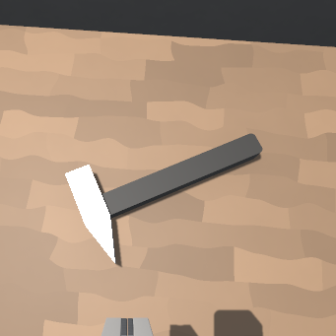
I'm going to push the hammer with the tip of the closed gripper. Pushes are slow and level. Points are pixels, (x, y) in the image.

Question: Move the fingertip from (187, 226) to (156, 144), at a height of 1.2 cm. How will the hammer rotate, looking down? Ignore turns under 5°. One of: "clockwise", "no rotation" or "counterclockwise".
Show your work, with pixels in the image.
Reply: In the image, it goes mostly up.
The center of mass is at (102, 204).
The push's line passes right of the center of mass.
Pushing up, right of the center of mass, turns it counterclockwise.
Answer: counterclockwise
